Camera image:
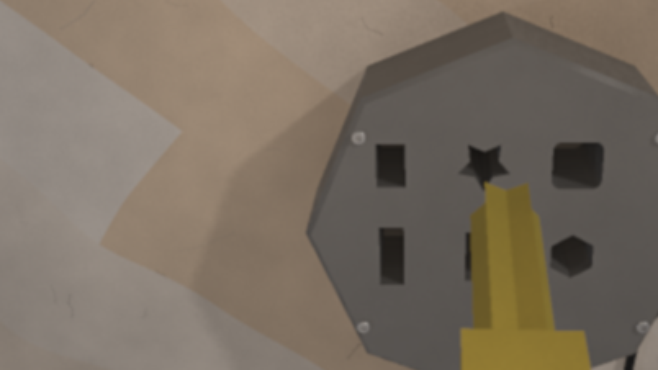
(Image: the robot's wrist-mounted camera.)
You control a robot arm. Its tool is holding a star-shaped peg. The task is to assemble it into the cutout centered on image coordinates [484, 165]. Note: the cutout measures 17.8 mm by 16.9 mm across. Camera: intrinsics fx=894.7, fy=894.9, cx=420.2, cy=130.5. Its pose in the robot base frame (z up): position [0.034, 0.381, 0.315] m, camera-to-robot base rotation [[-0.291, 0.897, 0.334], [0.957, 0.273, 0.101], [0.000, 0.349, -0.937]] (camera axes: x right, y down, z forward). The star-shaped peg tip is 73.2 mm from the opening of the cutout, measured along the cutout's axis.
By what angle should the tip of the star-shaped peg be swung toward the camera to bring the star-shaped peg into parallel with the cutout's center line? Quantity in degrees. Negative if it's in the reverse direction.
-10
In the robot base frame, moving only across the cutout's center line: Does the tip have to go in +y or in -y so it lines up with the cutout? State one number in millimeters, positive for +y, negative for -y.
6
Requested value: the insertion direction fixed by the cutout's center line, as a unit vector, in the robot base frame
[0.00, 0.00, -1.00]
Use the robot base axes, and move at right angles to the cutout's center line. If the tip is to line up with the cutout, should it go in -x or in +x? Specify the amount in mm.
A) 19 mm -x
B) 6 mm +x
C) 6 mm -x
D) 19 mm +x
D
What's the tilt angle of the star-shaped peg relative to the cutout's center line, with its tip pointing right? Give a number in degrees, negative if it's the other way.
4
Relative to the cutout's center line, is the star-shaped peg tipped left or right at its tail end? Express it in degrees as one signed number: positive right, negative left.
-4
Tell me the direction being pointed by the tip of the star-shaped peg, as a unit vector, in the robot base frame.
[-0.18, -0.02, -0.98]
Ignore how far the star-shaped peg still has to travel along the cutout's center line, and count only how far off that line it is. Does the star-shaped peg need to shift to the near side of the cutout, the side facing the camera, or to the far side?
far
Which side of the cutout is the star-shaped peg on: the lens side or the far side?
the lens side
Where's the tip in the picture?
(505, 206)
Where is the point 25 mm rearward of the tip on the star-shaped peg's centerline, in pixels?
(510, 271)
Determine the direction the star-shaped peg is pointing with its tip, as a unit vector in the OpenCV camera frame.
[0.03, -0.51, 0.86]
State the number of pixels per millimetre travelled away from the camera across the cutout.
2.8
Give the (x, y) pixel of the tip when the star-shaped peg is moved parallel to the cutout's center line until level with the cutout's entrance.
(485, 110)
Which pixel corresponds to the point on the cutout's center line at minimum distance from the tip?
(503, 275)
